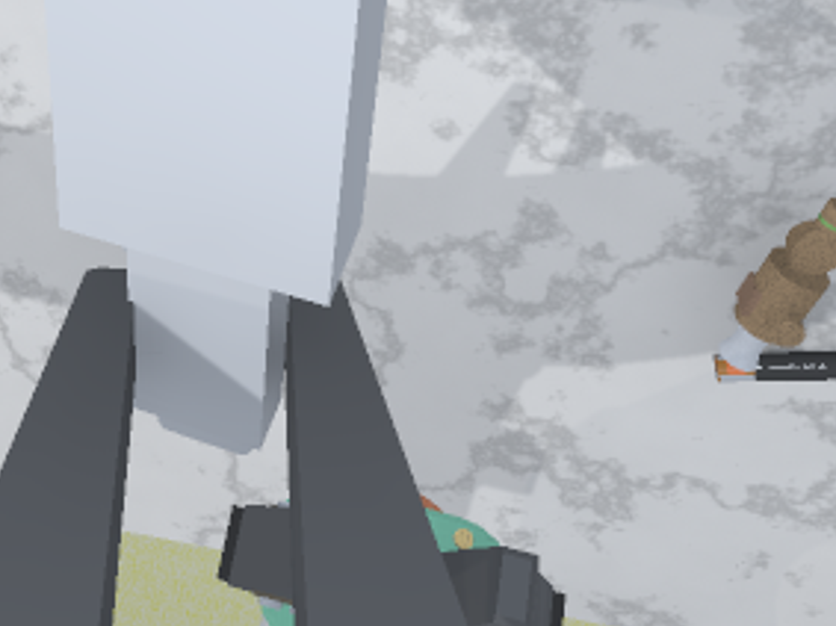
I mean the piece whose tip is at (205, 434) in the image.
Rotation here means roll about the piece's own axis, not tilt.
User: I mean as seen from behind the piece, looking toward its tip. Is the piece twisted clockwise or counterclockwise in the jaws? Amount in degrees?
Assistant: Clockwise, 20°
